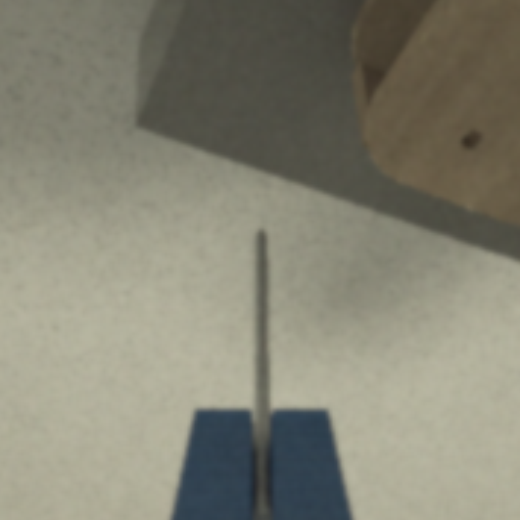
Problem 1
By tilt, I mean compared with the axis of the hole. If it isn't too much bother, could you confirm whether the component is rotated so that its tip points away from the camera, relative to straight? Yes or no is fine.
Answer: Yes
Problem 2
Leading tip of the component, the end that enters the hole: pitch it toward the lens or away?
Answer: Toward the lens
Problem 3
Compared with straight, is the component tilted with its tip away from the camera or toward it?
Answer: It's tilted with its tip away from the camera.
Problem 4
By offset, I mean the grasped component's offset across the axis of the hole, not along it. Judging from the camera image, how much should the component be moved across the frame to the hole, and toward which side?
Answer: 34.4 mm toward the right
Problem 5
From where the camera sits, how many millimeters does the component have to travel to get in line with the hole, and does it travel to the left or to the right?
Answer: 34.4 mm, to the right
